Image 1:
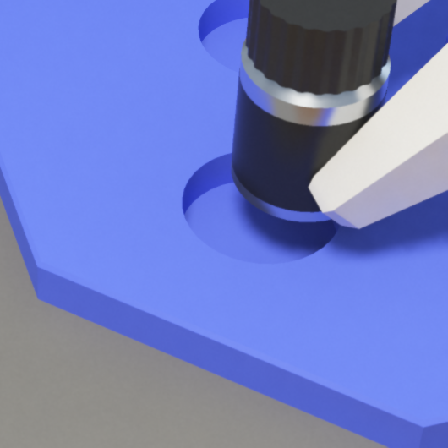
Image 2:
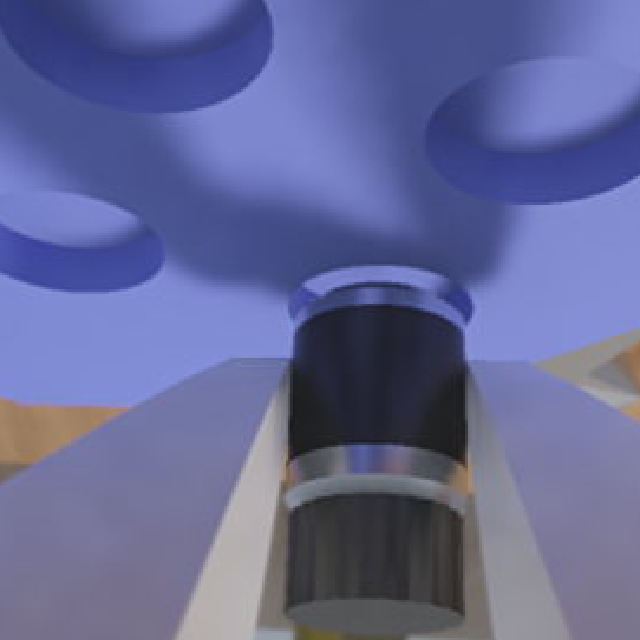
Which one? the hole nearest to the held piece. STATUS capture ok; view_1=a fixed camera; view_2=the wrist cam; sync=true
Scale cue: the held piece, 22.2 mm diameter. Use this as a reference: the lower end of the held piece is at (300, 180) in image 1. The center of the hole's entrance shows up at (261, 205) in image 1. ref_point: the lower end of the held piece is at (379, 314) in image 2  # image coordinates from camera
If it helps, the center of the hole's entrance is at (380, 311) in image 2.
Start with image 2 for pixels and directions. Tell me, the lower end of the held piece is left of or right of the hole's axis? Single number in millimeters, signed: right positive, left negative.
0
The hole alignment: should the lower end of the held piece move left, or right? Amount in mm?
0 mm
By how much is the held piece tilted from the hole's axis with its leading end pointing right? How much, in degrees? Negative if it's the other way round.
0
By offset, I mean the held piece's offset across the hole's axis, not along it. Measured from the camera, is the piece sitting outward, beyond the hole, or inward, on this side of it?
Inward
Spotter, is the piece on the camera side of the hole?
Yes
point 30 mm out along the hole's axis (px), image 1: (277, 63)
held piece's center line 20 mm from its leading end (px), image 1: (311, 86)
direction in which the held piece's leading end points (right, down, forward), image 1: [0.02, 0.73, 0.68]
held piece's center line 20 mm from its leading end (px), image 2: (376, 458)
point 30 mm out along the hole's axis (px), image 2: (376, 522)
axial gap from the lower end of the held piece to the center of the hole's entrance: 4 mm
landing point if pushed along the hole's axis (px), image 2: (379, 289)
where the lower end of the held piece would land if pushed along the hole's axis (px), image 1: (298, 196)
